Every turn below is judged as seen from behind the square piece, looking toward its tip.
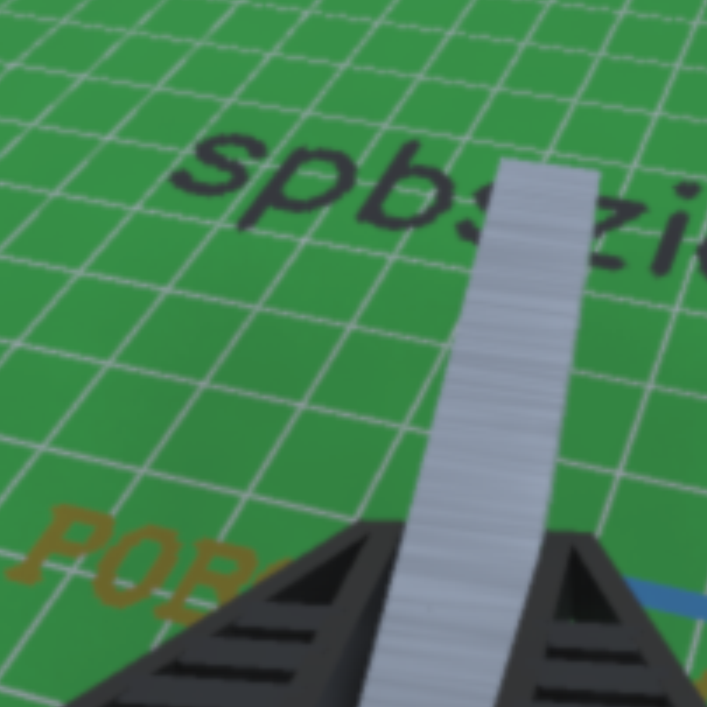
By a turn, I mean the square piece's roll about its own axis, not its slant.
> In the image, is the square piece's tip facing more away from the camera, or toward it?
away
